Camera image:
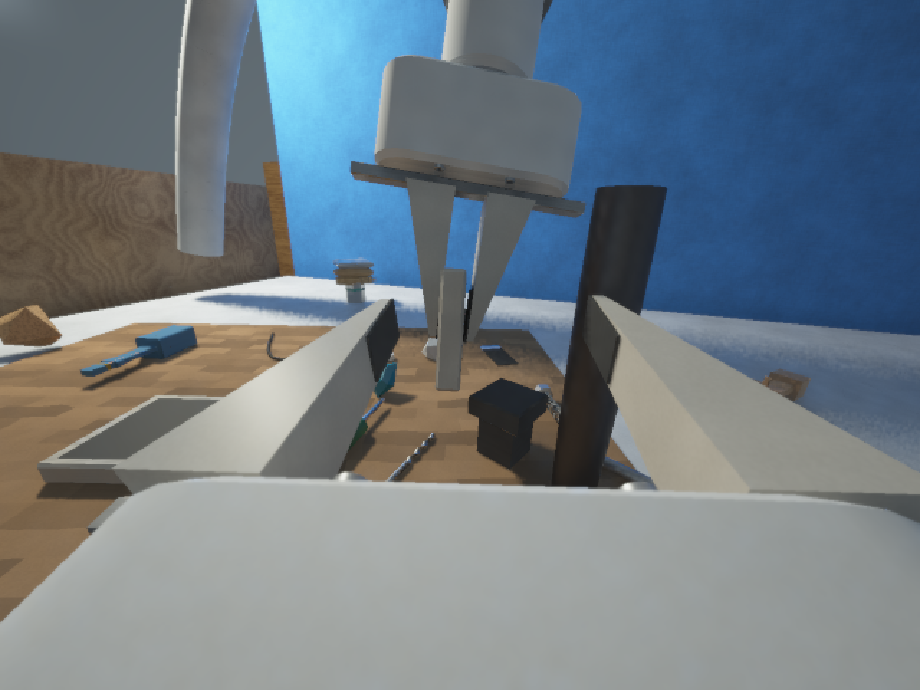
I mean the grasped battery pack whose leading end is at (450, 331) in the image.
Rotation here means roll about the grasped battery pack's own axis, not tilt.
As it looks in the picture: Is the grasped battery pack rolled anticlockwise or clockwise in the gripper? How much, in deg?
5 degrees anticlockwise

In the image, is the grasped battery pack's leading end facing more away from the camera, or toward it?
toward

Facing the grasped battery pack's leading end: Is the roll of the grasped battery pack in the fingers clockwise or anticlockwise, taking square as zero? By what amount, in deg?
5 degrees anticlockwise
